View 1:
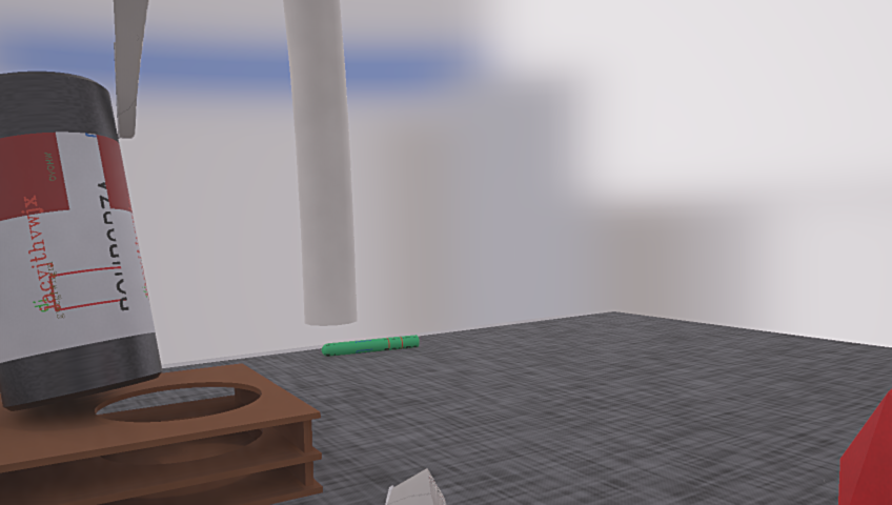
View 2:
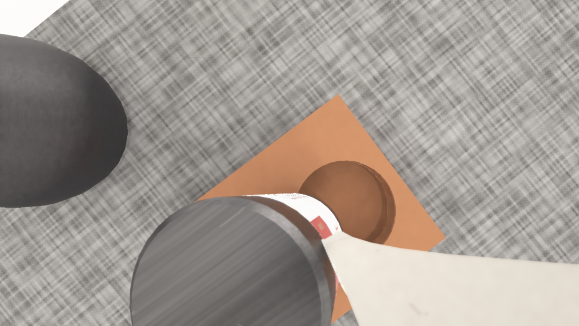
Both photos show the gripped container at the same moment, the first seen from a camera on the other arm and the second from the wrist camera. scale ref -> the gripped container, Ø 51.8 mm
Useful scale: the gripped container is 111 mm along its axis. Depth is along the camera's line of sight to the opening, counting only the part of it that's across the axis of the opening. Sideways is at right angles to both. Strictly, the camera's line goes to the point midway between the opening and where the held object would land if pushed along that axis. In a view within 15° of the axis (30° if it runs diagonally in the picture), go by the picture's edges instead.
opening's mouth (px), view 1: (181, 399)
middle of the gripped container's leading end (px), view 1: (87, 393)
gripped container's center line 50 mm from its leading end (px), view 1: (62, 257)
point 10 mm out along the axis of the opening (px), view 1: (180, 373)
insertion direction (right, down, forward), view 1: [0.02, 1.00, 0.05]
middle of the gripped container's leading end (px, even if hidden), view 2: (297, 239)
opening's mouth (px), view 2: (345, 211)
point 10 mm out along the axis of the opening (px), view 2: (348, 213)
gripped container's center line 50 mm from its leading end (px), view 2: (278, 256)
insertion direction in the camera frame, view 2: [0.00, 0.00, 1.00]
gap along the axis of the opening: 6.1 mm
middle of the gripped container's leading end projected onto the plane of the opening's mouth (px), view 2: (297, 237)
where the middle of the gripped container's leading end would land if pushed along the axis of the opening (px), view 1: (88, 410)

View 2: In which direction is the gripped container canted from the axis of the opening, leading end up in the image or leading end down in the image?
down

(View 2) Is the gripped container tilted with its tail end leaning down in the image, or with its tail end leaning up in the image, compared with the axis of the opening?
up

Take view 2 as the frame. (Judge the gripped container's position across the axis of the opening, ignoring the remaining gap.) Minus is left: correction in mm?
27.6 mm

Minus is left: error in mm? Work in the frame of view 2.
-27.6 mm

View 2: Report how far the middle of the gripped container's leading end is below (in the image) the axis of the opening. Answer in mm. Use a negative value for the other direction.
15.0

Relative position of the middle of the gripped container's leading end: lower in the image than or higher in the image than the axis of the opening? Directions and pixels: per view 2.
lower

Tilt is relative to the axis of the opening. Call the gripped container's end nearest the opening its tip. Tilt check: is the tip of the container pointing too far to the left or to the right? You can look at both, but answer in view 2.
right

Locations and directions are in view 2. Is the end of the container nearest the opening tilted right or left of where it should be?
right
